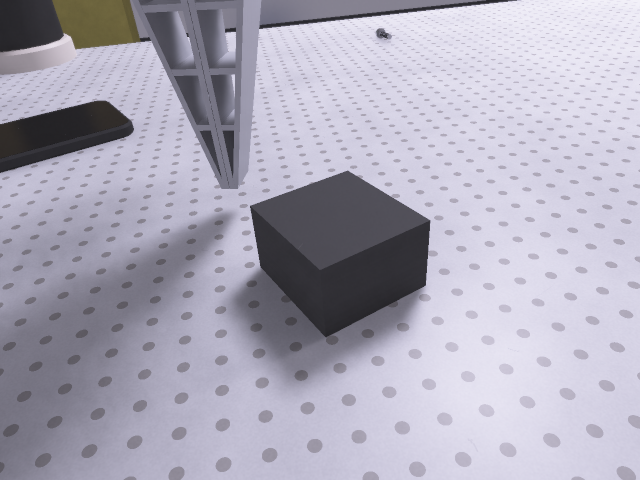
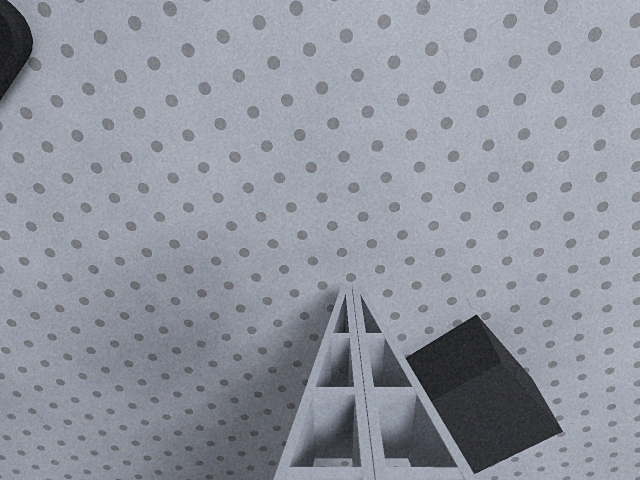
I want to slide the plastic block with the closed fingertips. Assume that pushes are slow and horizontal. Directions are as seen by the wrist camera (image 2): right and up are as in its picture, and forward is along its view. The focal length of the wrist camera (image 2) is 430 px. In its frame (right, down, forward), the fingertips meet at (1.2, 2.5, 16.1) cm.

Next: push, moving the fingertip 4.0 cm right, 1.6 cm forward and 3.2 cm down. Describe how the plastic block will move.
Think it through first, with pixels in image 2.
The push goes from (351, 306) to (446, 377).
In image 2, it goes mostly right.
The center of mass is at (472, 396).
The push's line passes through the center of mass.
Pushing right, through the center of mass, slides it with almost no turn.
Answer: It slides along with almost no turn.
